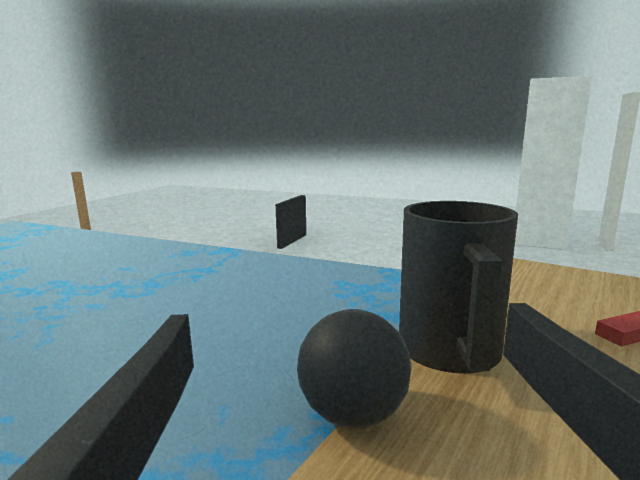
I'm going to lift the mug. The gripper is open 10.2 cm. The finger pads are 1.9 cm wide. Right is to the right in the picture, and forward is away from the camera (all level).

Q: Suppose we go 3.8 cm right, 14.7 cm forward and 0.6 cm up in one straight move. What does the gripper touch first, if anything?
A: The mug
